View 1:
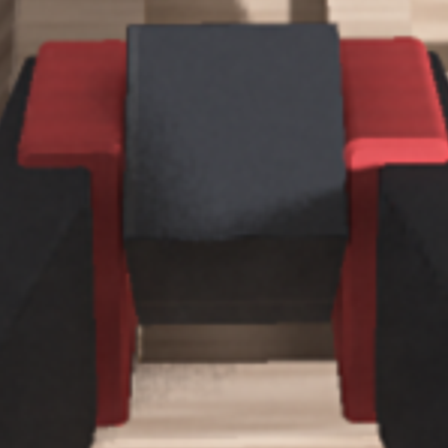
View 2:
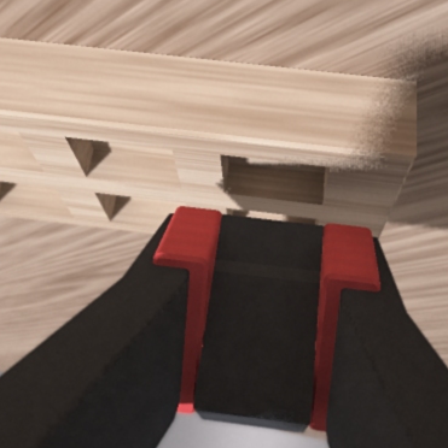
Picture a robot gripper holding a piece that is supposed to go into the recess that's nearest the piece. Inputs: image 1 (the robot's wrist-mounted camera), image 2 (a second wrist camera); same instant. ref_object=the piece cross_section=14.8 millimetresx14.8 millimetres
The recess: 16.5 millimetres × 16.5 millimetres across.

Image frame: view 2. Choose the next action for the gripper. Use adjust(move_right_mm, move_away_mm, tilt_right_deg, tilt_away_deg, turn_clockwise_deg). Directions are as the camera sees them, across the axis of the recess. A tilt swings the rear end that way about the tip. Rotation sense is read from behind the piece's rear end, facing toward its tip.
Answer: adjust(-0.6, -0.3, 0, 0, 0)

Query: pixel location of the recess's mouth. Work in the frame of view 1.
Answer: (239, 257)

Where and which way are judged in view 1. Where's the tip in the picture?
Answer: (232, 227)

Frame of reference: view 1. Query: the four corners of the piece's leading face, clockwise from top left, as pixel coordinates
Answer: (140, 135), (322, 133), (329, 323), (137, 326)

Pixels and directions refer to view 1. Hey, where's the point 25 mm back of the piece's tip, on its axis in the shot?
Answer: (234, 127)

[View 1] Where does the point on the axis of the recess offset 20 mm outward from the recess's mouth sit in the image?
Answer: (242, 189)

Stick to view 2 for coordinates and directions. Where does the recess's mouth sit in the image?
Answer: (273, 181)

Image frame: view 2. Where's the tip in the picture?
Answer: (272, 234)

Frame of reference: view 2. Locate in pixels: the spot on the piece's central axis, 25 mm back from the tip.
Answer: (251, 420)

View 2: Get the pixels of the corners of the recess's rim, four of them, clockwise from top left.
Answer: (219, 154), (330, 167), (322, 204), (224, 193)

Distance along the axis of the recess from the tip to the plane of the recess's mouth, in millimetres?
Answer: 8.4 mm

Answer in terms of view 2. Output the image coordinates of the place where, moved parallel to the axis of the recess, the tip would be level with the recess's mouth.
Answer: (277, 182)

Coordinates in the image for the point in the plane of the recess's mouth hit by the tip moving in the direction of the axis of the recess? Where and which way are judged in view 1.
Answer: (231, 253)
